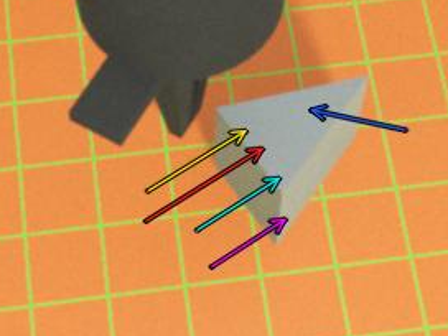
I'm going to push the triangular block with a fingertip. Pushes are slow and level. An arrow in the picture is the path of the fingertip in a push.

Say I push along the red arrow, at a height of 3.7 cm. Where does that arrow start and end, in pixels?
From (145, 221) to (262, 148)

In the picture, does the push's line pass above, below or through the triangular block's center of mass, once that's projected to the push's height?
Through it

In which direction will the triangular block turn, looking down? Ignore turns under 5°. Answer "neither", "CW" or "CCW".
neither
